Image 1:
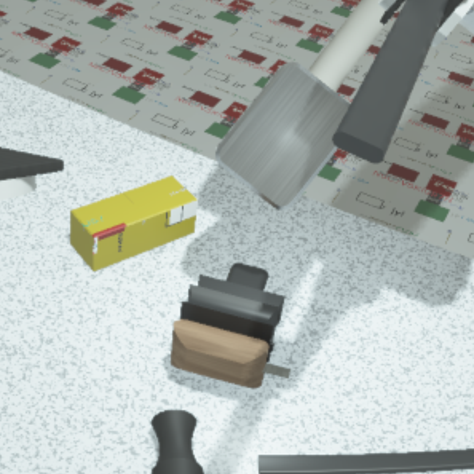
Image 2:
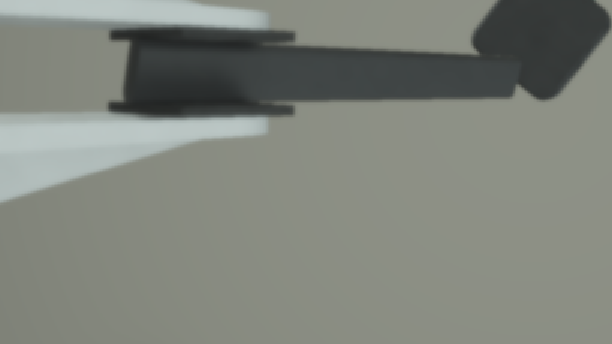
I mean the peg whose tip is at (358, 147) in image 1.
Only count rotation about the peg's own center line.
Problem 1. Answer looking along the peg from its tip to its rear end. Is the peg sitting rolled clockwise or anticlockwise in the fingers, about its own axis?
anticlockwise
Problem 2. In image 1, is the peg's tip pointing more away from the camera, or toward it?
toward
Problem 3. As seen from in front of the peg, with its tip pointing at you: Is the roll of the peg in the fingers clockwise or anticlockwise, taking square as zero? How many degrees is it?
15° anticlockwise
